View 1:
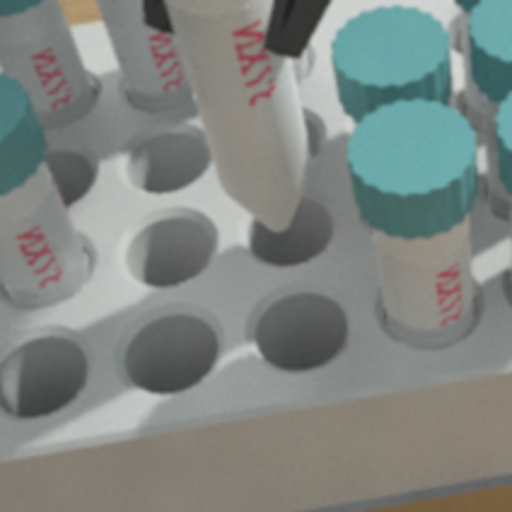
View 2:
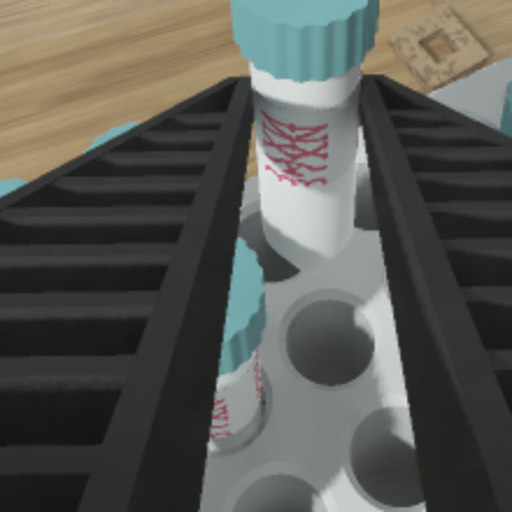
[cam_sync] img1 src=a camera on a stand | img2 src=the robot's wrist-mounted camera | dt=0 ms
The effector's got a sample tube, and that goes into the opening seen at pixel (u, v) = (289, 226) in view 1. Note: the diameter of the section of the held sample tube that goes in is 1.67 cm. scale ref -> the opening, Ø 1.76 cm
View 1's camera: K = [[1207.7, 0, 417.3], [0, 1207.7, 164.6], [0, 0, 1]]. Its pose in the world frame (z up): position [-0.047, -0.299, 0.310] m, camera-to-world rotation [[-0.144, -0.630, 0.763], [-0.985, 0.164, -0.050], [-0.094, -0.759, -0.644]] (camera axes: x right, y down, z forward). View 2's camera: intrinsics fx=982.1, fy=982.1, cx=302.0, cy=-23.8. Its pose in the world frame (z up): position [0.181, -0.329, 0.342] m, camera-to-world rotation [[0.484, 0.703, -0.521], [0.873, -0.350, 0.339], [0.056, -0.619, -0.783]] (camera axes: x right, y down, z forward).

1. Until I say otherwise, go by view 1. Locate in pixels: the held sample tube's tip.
(278, 223)
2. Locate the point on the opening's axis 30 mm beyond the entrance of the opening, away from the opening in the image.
(264, 122)
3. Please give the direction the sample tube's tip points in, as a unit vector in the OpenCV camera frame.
[0.07, 0.66, 0.74]
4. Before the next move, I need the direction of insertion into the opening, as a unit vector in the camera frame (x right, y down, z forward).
[0.07, 0.66, 0.74]
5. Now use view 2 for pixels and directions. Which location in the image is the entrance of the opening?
(330, 337)
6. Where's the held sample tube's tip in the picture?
(308, 263)
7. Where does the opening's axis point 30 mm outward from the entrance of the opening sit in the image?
(331, 260)
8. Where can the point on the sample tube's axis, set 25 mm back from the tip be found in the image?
(307, 190)
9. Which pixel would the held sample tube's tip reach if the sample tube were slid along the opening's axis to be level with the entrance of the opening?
(309, 295)
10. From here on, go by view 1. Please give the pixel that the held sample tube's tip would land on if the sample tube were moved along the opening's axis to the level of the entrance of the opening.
(289, 265)
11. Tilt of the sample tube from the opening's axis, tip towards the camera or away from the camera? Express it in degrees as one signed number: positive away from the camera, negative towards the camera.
0
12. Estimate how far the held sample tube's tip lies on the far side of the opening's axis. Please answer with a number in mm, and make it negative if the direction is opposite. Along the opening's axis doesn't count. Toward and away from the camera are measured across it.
-9.6
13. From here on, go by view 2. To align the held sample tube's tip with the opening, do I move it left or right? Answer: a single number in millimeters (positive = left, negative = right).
-4.2
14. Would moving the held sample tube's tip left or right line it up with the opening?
right
